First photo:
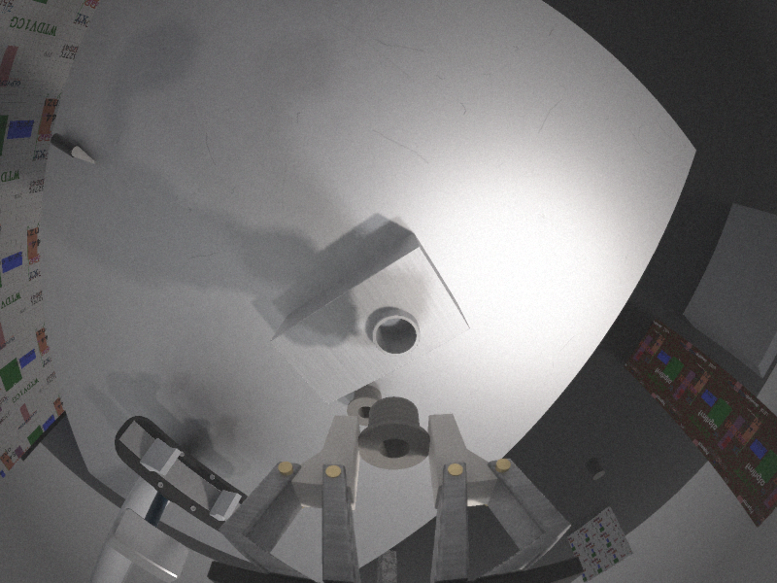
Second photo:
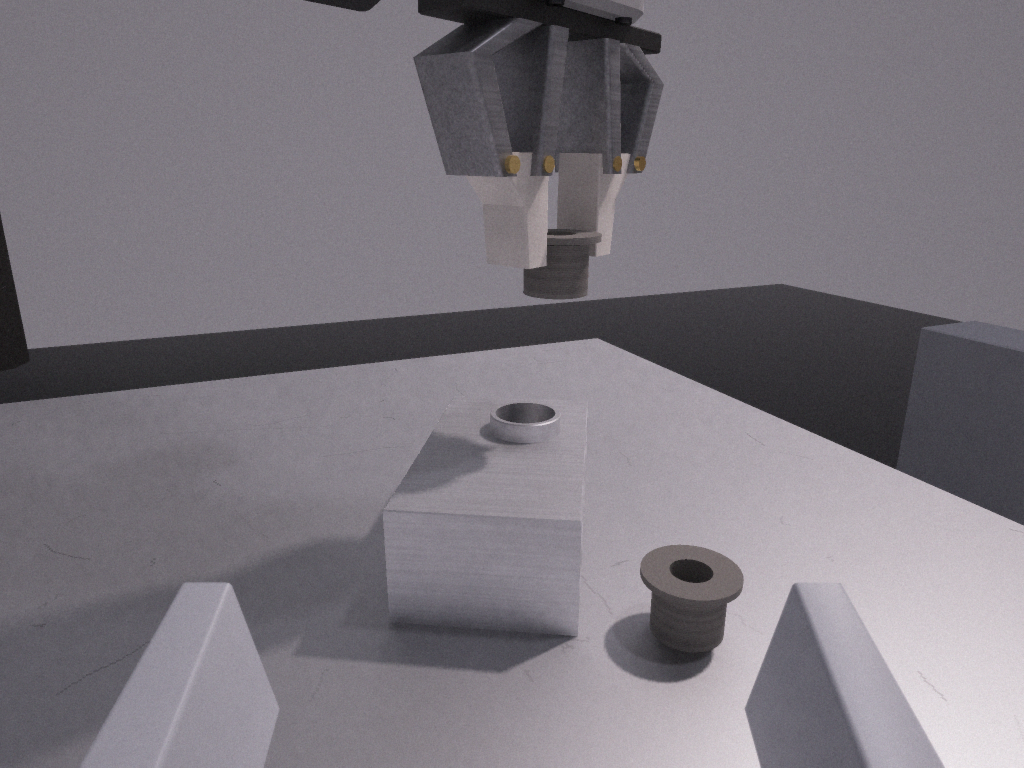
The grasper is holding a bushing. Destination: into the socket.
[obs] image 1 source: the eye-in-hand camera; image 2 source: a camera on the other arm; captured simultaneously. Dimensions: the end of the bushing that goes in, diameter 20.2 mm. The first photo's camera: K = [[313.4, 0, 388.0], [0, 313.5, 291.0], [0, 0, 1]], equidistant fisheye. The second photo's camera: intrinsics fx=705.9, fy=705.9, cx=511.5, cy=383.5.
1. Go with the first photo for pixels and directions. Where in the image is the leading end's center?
[393, 414]
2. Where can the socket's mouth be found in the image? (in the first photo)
[396, 336]
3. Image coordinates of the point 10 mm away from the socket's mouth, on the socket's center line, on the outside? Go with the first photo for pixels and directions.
[396, 346]
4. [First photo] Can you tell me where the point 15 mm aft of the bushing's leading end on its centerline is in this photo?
[394, 441]
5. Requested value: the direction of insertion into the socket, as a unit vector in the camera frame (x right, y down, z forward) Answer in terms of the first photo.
[0.01, -0.36, 0.93]
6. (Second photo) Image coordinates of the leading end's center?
[555, 293]
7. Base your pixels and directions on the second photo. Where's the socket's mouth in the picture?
[525, 412]
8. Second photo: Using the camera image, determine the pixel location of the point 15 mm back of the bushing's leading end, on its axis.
[556, 244]
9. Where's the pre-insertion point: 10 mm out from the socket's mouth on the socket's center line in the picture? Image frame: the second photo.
[525, 385]
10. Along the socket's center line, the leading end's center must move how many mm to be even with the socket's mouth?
43 mm
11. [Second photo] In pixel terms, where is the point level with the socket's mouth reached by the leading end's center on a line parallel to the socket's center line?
[553, 422]
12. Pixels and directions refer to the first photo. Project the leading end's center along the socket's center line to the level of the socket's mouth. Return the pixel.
[393, 358]
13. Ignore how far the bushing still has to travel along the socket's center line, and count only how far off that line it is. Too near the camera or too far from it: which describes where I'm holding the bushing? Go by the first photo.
Too far from it.
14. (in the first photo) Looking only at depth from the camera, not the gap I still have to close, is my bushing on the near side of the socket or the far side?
It's on the far side.
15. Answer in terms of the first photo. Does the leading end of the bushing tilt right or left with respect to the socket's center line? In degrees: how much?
left, 0.1°
